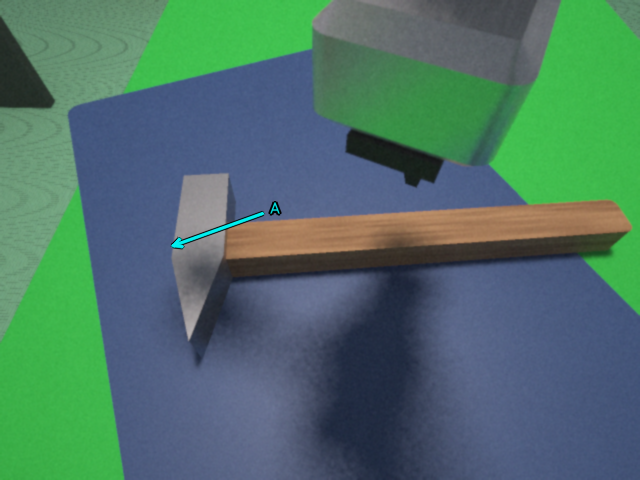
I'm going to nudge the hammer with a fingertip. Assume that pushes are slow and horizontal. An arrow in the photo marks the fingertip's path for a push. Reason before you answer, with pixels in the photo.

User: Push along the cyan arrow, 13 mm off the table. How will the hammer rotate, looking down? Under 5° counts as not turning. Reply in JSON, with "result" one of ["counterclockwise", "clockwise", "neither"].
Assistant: Center of mass: (235, 242)
Path: (262, 213) to (173, 245)
Looking along the push, its line passes 15 mm right of the center of mass.
Pushing on the right turns it counterclockwise.
Answer: {"result": "counterclockwise"}
